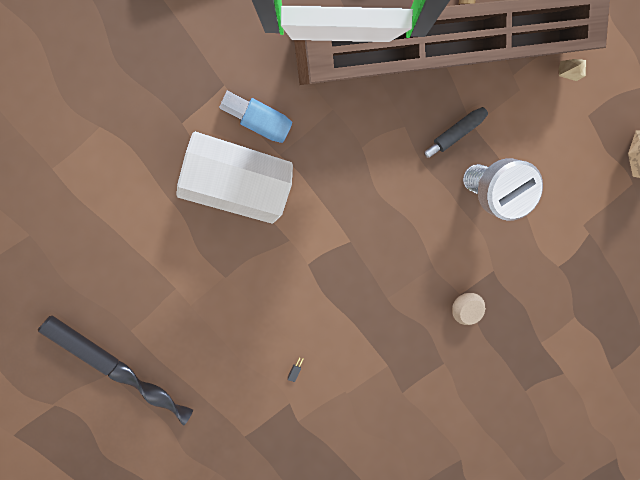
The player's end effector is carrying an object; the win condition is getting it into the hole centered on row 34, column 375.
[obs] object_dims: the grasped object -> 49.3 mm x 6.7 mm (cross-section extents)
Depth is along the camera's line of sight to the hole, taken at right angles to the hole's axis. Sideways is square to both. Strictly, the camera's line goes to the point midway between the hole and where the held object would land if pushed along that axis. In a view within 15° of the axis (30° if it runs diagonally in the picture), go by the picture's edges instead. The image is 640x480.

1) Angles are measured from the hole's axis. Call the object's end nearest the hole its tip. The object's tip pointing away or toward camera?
away
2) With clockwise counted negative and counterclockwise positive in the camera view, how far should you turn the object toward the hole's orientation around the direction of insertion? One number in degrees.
+7.9°
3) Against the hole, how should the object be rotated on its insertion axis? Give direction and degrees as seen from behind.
Anticlockwise 7.9°
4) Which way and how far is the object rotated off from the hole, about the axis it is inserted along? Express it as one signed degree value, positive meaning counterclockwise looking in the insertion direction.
-7.9°
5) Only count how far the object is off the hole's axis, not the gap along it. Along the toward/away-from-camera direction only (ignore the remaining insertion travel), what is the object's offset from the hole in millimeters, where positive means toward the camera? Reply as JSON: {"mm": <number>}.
{"mm": 23.0}
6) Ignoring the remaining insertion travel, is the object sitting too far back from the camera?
No.
